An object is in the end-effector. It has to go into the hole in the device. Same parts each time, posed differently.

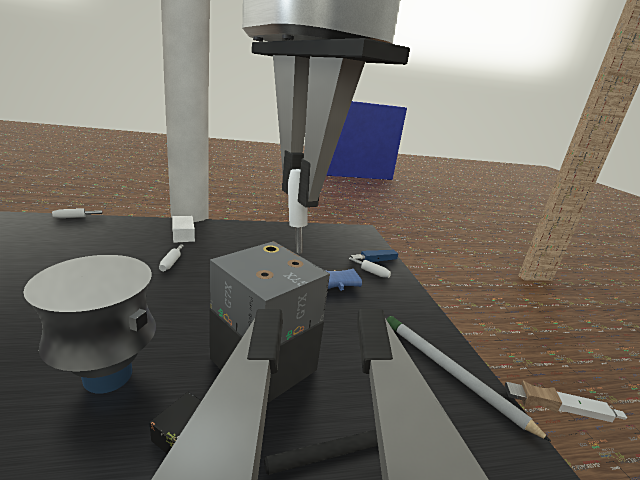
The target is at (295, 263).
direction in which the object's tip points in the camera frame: [0.01, 0.93, 0.37]

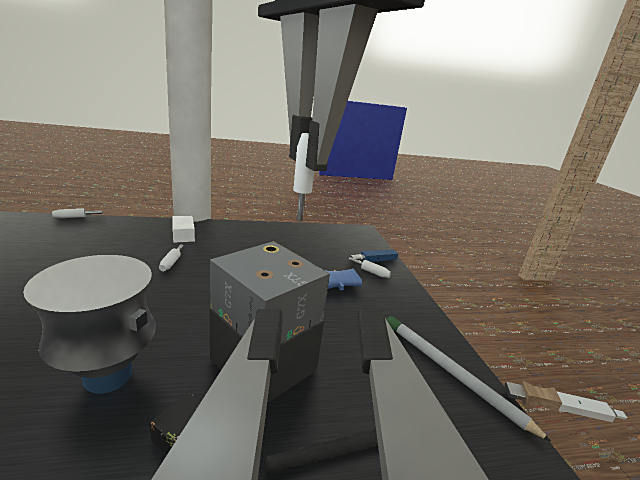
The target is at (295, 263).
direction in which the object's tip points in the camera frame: [-0.12, 0.91, 0.41]

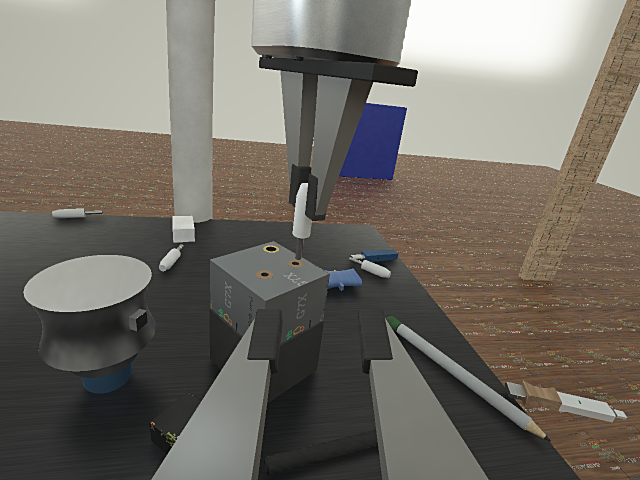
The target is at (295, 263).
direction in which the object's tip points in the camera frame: [-0.13, 0.85, 0.51]

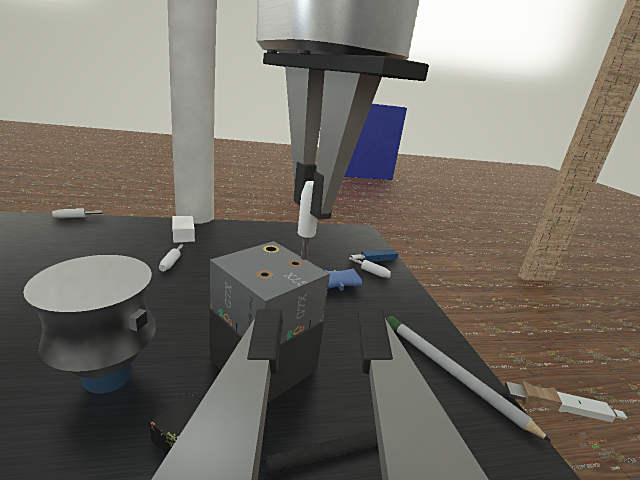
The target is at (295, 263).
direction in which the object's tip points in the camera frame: [-0.11, 0.85, 0.51]

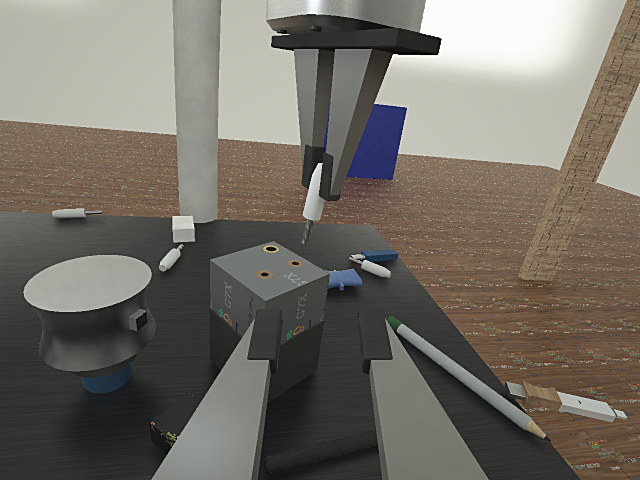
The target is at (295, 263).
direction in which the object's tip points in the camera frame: [-0.24, 0.88, 0.42]

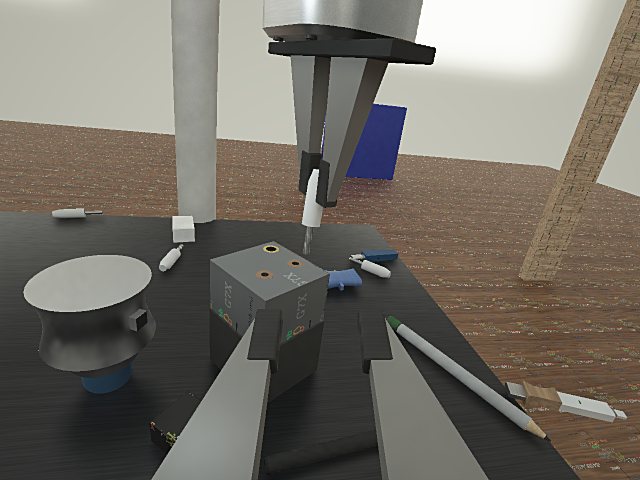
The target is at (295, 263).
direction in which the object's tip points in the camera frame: [-0.17, 0.95, 0.26]

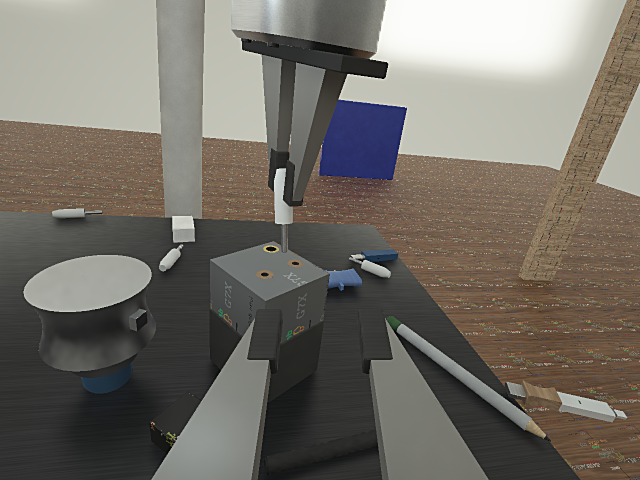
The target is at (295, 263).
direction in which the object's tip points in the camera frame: [0.00, 0.97, 0.25]

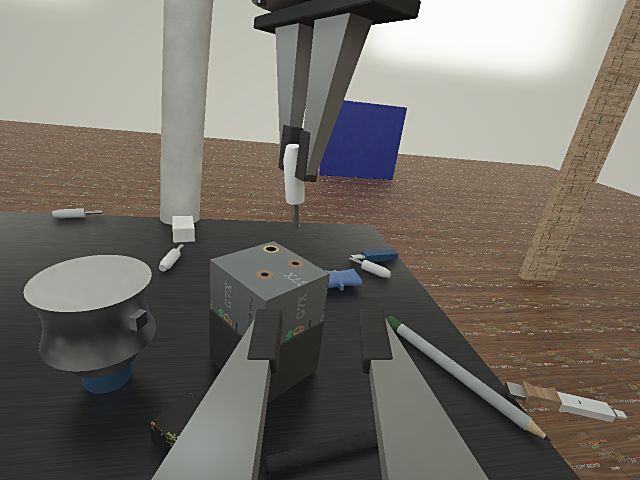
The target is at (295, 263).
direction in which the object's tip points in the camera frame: [0.00, 0.83, 0.56]
